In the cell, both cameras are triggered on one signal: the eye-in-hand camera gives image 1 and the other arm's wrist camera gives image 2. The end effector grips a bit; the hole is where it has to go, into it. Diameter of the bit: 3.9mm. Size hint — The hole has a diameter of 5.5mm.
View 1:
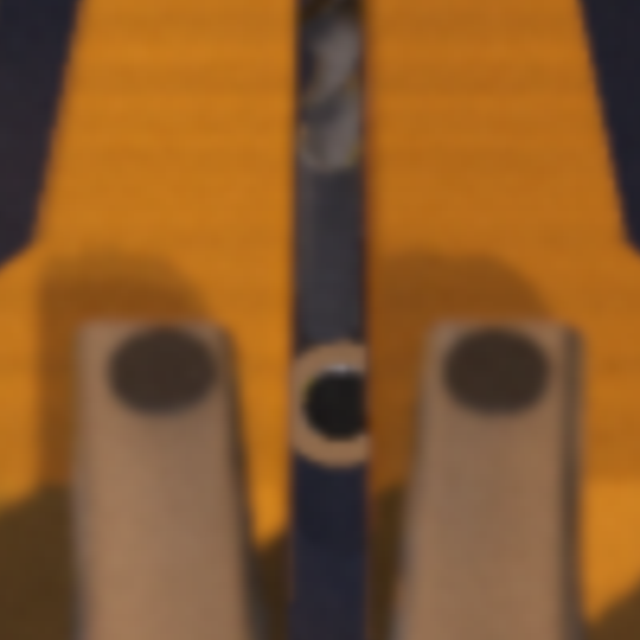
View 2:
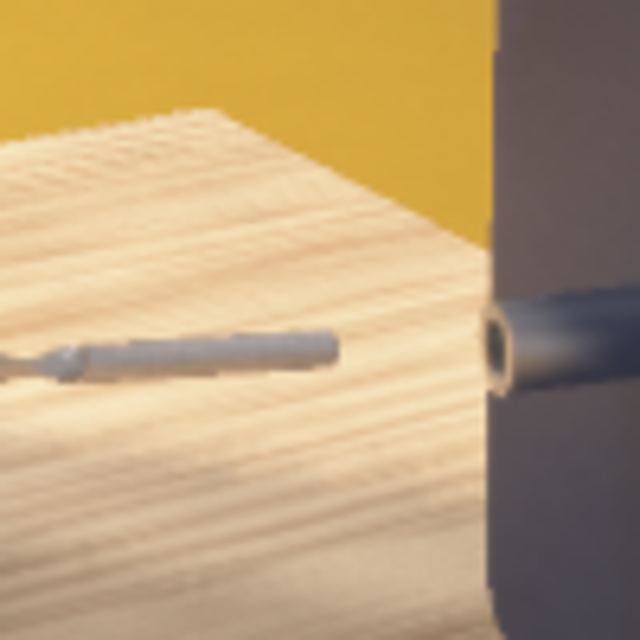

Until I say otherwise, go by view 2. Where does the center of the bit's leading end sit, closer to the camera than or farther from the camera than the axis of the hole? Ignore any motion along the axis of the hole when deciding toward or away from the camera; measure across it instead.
closer
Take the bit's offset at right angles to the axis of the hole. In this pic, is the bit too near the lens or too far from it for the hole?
Too near
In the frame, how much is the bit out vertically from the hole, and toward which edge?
2 mm, toward the top edge
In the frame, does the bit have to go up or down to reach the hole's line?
It has to go down in the frame.
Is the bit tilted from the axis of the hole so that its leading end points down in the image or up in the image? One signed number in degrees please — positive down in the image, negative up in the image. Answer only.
3
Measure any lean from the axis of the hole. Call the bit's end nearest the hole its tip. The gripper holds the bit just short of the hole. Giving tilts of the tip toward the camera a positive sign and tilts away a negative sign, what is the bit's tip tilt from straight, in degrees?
+2°
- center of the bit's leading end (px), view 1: [329, 319]
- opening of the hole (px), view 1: [341, 402]
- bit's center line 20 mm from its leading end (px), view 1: [329, 179]
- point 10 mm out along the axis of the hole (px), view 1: [334, 338]
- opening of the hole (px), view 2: [495, 348]
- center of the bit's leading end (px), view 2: [334, 348]
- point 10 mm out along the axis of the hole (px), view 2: [399, 360]
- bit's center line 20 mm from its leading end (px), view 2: [131, 361]
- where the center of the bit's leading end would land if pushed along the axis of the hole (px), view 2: [495, 329]
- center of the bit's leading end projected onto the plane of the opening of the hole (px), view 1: [340, 429]
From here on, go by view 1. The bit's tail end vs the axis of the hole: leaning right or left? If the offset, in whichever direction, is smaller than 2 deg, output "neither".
right
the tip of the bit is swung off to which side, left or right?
left
